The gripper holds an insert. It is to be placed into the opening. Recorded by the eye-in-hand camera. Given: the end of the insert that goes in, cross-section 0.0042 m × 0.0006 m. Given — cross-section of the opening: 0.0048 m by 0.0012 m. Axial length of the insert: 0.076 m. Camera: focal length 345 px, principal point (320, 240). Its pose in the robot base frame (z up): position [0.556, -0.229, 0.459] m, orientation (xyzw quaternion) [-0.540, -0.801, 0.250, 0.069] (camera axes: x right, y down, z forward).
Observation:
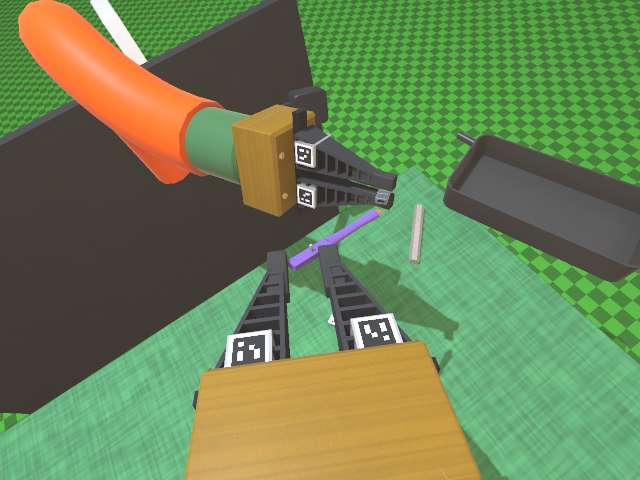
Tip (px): (380, 210)
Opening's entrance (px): (380, 201)
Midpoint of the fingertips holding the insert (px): (302, 253)
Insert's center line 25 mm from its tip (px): (354, 226)
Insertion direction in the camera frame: [0.32, -0.58, 0.75]
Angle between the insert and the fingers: 53°
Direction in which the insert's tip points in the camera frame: [0.72, -0.44, 0.54]
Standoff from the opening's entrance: 12.1 mm
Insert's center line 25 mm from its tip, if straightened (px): (372, 232)
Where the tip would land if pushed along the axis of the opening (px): (383, 201)
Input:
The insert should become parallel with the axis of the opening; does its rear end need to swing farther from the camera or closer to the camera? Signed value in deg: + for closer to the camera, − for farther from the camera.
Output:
6
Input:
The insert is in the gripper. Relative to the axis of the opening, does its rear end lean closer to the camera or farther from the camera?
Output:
Farther
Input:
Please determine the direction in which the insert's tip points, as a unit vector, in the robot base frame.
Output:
[-0.86, 0.34, -0.38]
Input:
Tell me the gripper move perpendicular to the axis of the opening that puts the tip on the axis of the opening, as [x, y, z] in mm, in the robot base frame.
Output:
[0.4, -1.7, -0.3]
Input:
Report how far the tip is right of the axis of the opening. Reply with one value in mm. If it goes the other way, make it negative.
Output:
1.6
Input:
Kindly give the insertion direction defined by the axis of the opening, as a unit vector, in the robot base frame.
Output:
[-0.90, -0.13, -0.42]
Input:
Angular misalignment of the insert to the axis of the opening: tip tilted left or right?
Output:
Right
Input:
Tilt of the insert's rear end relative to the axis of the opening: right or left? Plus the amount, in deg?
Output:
27° left
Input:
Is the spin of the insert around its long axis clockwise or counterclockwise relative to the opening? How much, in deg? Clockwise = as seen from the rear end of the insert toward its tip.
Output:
Hard to tell from this view: probably between 22° clockwise and 22° counterclockwise. A closer look or another angle would help.
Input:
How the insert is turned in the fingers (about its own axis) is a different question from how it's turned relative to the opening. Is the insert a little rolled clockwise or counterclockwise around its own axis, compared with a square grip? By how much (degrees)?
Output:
Hard to tell from this view: probably between 12° clockwise and 32° counterclockwise. I'd look again from closer, or from another side.
